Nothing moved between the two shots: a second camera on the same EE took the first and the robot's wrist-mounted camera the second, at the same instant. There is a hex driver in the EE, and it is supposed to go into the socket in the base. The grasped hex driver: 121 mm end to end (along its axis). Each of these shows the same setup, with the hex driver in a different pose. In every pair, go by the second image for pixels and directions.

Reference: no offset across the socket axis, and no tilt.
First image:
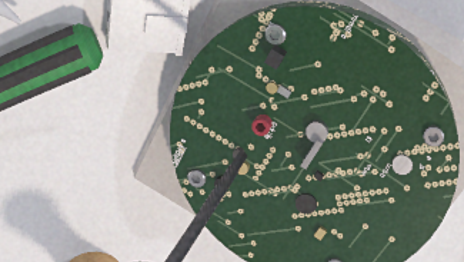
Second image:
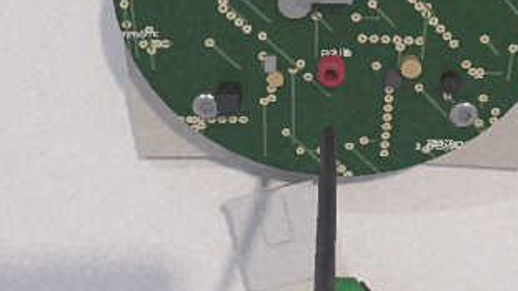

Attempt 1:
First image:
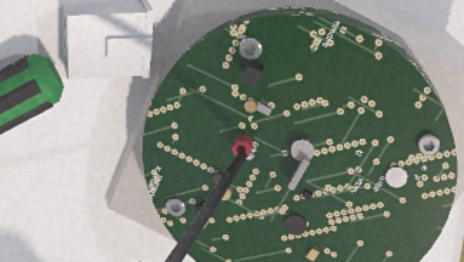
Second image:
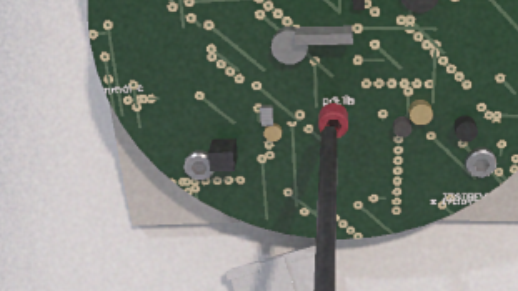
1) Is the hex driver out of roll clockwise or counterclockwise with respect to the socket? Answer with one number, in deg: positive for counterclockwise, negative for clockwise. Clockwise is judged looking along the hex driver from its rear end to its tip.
-2.8
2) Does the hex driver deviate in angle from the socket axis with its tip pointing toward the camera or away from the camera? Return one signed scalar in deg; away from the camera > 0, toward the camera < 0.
-5.4

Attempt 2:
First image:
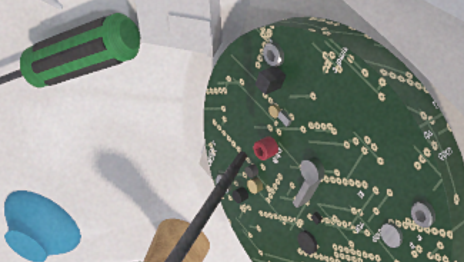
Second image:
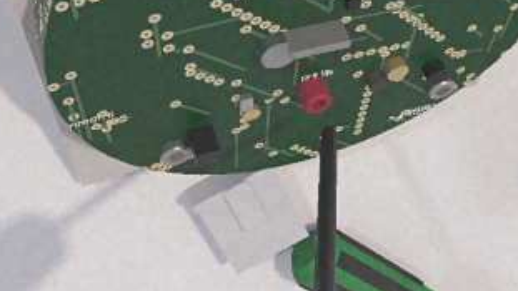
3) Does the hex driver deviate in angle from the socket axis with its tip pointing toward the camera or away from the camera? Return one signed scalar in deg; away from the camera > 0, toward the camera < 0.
32.9

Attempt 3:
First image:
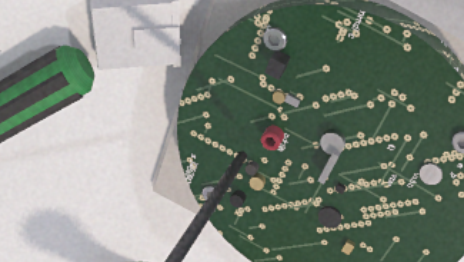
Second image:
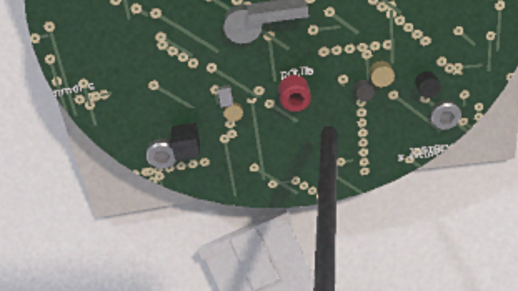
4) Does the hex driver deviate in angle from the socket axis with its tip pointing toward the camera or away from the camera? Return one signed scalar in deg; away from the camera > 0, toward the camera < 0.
2.8
